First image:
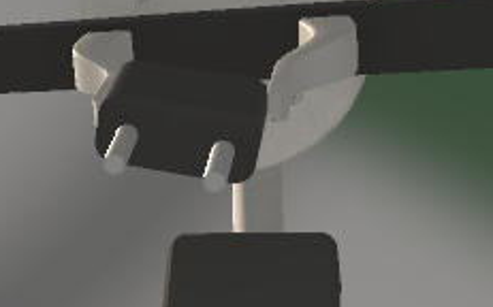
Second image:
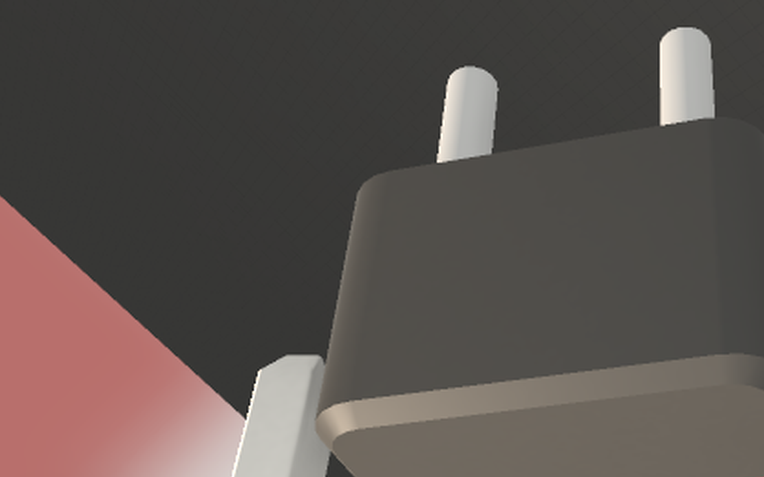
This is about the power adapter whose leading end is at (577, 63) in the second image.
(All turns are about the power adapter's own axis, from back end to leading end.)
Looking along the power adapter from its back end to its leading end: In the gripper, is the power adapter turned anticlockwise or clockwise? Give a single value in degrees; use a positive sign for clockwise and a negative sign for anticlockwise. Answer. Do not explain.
-13
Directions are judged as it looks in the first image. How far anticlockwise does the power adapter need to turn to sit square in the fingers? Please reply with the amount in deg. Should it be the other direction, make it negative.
+13
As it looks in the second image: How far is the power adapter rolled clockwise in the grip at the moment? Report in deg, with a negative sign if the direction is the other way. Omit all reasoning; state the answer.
-13
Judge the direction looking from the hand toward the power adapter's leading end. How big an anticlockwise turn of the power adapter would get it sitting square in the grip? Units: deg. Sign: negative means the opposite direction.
-13
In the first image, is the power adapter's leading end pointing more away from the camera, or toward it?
Toward
